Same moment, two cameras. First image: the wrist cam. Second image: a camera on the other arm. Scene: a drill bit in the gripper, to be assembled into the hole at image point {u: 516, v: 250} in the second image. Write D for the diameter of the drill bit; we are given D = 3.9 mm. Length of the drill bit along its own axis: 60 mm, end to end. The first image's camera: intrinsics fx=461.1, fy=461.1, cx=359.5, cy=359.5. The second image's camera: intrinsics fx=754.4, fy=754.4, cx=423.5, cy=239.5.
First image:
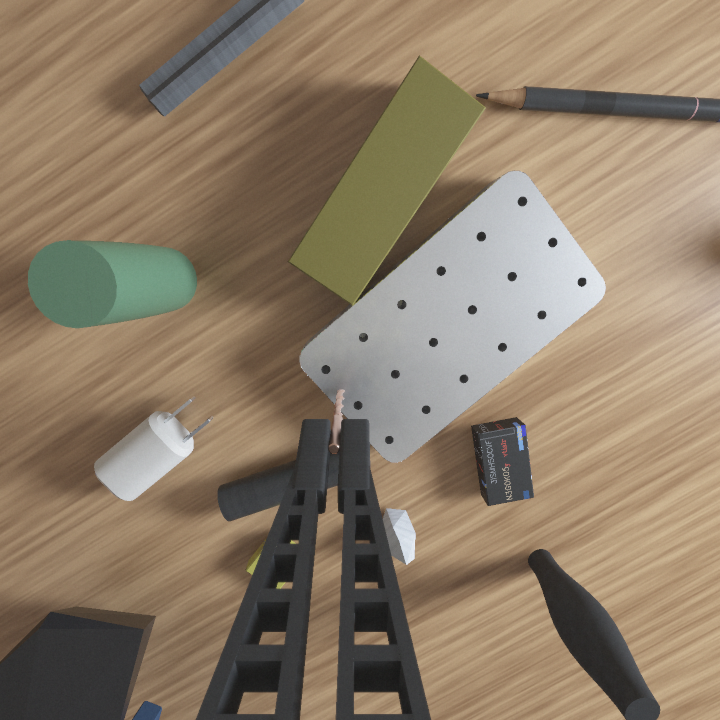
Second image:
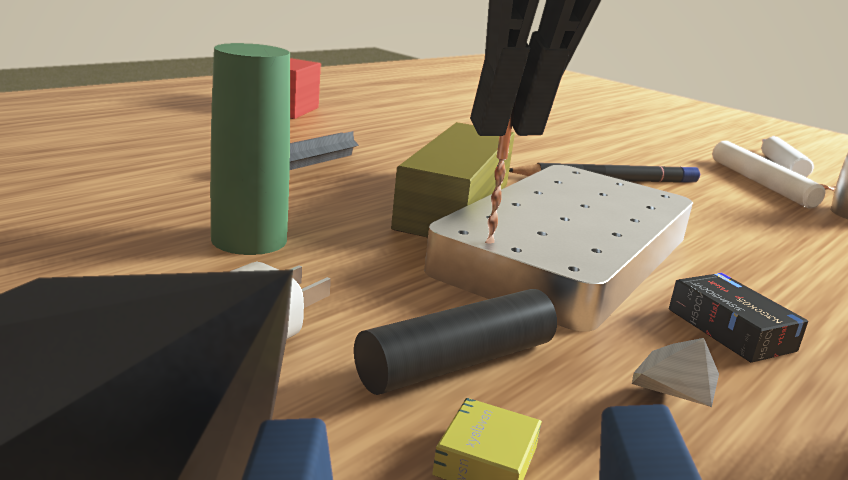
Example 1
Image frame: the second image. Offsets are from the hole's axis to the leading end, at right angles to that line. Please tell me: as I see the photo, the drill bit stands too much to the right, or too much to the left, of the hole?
Too much to the left
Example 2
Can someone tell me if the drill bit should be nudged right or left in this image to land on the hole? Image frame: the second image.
It should be nudged right.
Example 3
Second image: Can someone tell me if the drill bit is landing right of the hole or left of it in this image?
It's landing left of it.
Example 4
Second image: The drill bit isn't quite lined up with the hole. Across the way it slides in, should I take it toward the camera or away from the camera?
toward
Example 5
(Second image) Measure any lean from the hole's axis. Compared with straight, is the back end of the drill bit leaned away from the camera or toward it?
Toward the camera
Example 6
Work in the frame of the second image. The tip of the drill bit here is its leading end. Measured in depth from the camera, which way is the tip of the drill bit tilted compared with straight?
Away from the camera
